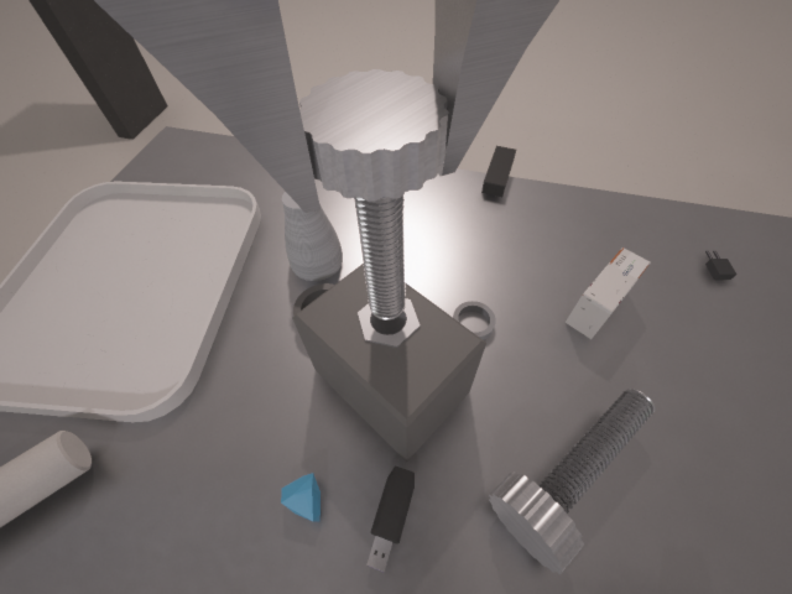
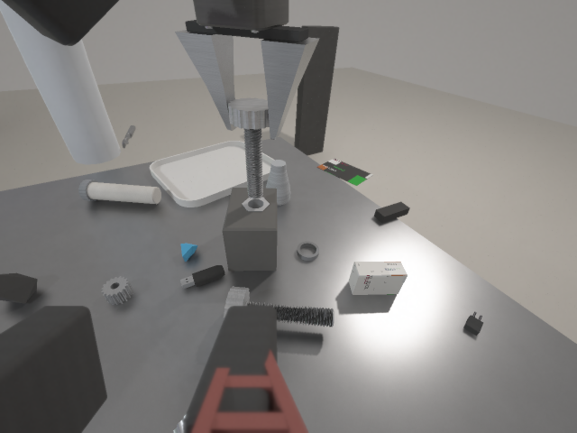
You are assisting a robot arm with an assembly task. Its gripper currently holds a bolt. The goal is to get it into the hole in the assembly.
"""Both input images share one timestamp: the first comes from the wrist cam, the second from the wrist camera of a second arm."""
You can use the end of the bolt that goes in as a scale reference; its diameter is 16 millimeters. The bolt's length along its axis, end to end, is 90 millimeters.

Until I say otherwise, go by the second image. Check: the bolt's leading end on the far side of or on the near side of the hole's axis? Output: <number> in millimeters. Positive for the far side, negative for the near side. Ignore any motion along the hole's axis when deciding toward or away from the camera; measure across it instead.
+0.2
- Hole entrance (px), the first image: [388, 318]
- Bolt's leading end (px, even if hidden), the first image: [387, 305]
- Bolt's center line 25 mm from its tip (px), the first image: [384, 269]
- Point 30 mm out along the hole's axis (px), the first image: [385, 279]
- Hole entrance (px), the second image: [255, 203]
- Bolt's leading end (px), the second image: [255, 195]
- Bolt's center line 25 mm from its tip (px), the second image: [254, 173]
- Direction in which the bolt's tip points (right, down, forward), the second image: [-0.05, 0.78, 0.62]
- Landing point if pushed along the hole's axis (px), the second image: [255, 203]
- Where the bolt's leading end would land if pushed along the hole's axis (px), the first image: [388, 318]
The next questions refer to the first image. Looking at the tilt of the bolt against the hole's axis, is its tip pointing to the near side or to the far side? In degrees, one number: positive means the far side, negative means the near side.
0
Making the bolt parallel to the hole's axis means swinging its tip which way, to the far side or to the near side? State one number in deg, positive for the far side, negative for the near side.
0
